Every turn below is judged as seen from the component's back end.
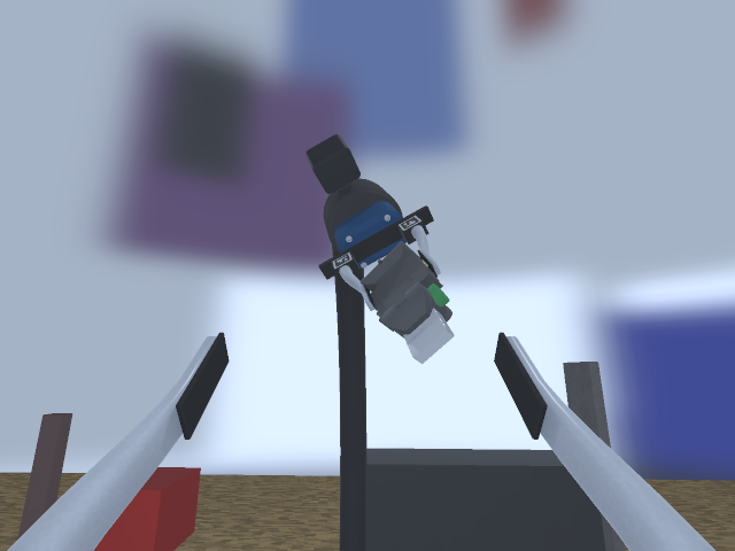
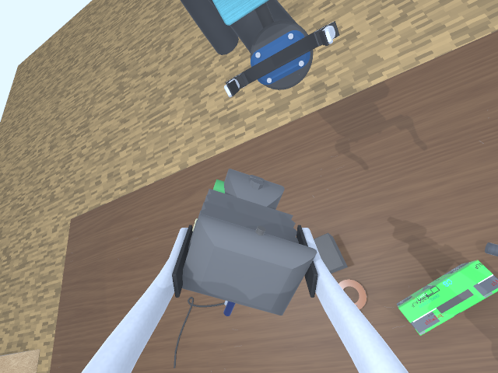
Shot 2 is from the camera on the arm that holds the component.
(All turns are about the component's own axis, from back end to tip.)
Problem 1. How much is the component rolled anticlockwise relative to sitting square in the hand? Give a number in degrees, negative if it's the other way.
-19
